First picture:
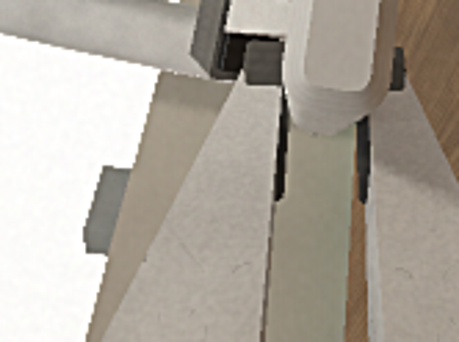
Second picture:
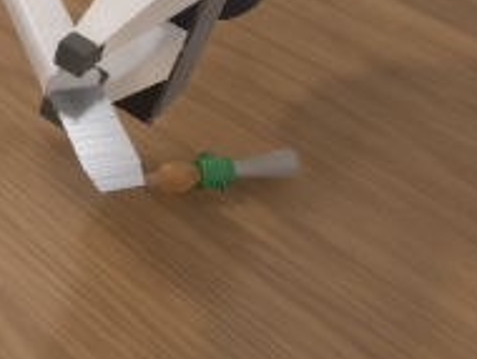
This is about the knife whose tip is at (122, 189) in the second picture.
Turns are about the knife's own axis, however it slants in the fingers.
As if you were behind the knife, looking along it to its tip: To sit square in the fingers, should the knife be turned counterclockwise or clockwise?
counterclockwise
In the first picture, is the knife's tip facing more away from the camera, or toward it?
away
